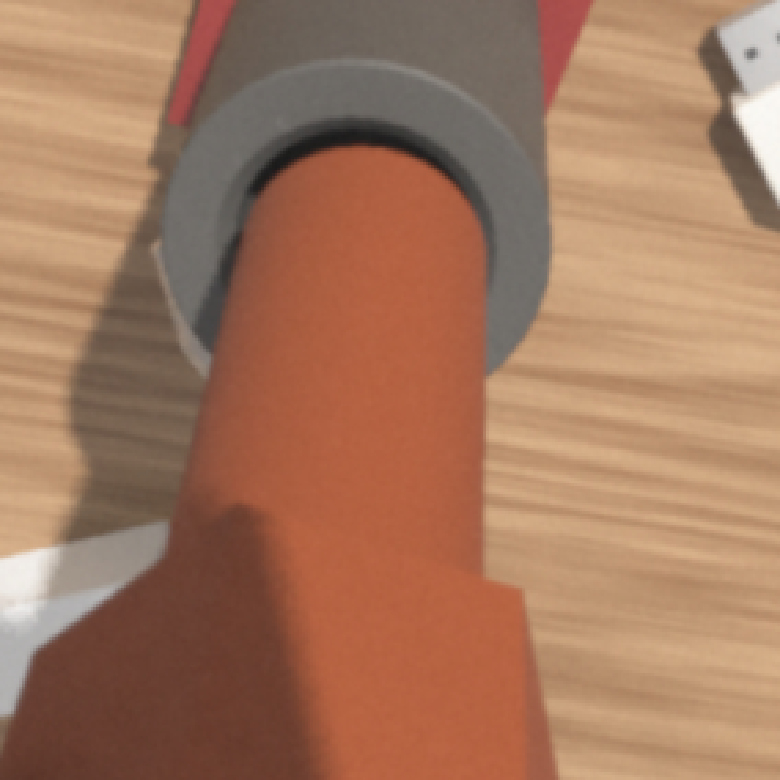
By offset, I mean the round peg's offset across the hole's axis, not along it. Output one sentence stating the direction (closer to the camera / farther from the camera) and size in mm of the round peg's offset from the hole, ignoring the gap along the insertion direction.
The round peg is 4 mm closer to the camera.
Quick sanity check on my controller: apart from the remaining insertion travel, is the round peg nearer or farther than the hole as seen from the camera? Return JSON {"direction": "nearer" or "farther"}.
{"direction": "nearer"}
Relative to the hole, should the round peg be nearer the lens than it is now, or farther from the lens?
Farther
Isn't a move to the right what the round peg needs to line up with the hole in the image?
No
